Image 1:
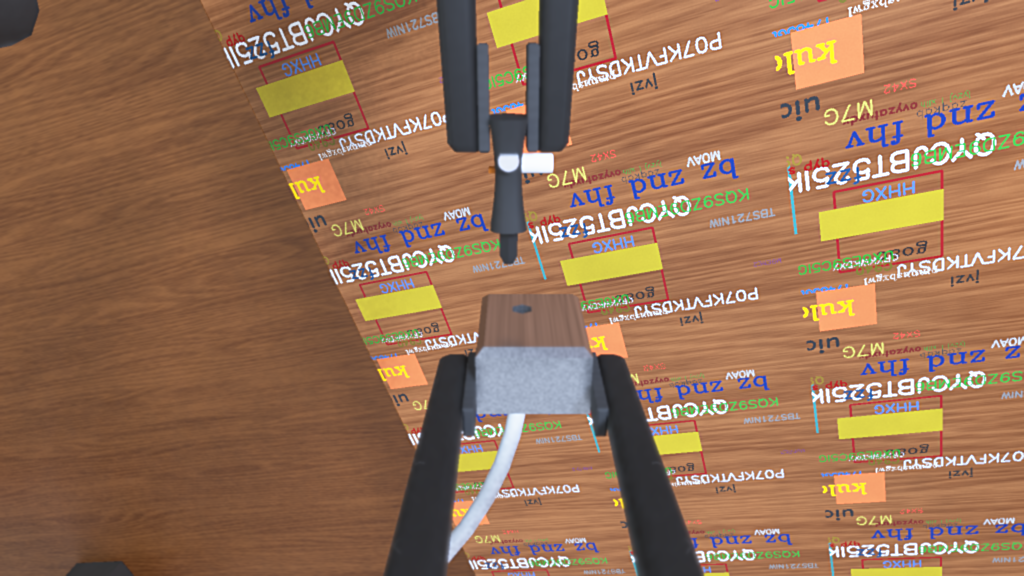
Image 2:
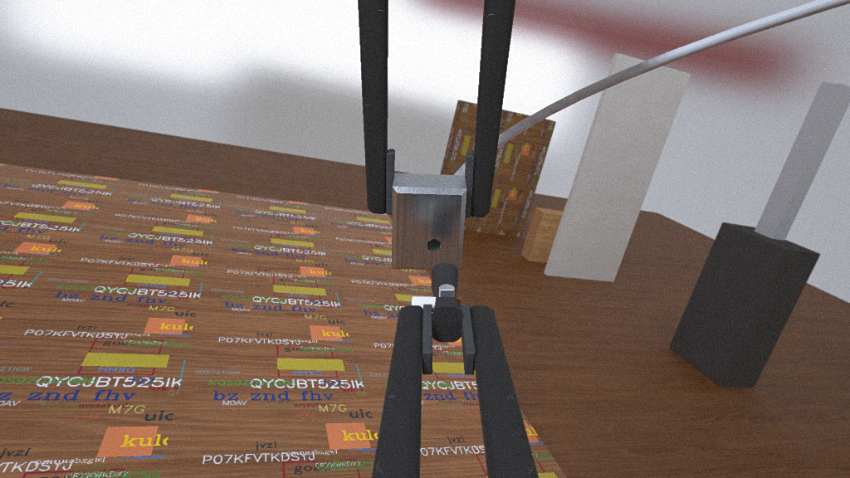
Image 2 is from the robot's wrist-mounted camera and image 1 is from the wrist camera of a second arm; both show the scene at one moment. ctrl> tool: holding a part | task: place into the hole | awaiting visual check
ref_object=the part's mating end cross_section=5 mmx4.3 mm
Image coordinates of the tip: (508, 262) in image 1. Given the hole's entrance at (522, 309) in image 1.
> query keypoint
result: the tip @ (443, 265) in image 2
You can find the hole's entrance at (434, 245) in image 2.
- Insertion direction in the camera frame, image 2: [0.01, -0.42, 0.91]
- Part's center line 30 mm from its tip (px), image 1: (508, 135)
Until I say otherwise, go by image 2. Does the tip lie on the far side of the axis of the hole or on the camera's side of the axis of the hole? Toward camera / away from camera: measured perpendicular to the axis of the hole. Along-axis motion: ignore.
Far side
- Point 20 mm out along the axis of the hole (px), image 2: (434, 273)
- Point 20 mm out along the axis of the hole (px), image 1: (522, 230)
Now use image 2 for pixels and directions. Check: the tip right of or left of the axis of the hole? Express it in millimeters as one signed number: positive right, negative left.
3
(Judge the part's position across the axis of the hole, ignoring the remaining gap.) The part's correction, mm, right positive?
-3 mm
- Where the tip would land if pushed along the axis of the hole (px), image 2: (443, 250)
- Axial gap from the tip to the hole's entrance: 11 mm
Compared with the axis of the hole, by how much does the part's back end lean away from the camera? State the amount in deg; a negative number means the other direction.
0
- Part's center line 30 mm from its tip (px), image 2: (446, 316)
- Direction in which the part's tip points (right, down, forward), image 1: [0.00, 0.92, 0.39]
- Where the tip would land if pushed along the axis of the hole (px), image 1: (508, 305)
